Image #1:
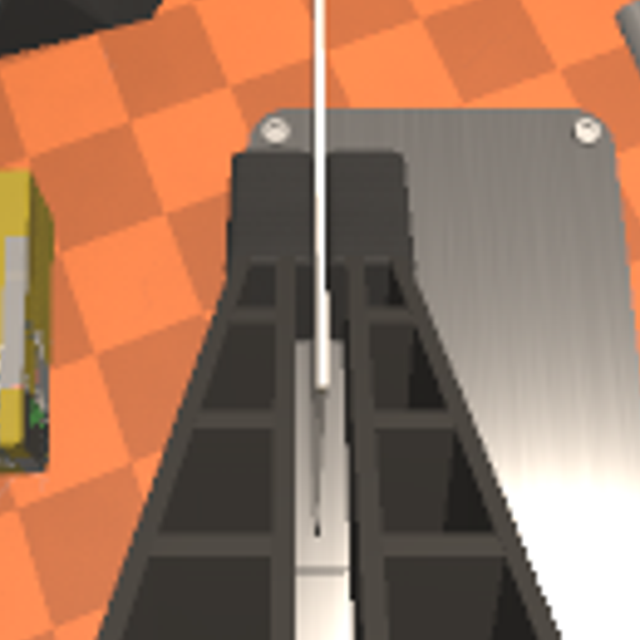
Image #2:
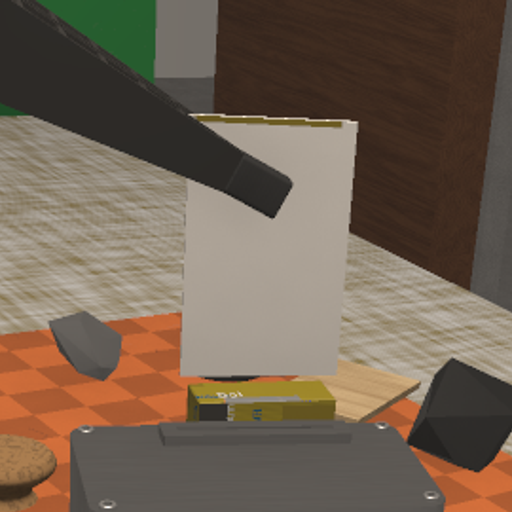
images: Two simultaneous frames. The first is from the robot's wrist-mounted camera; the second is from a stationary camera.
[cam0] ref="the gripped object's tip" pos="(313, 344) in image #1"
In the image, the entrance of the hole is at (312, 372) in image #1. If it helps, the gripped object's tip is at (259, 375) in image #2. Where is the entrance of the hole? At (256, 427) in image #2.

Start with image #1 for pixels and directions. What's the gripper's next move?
It's lined up and straight, so guide it straight in.
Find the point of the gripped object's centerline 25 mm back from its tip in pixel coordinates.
(315, 299)
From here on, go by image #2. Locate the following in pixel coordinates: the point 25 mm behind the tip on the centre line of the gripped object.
(263, 304)
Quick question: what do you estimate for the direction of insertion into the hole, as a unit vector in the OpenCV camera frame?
[-0.11, 0.89, 0.45]
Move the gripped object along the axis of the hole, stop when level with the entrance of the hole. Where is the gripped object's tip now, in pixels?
(255, 427)
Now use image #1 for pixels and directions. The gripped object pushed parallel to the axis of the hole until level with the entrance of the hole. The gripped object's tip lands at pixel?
(312, 373)
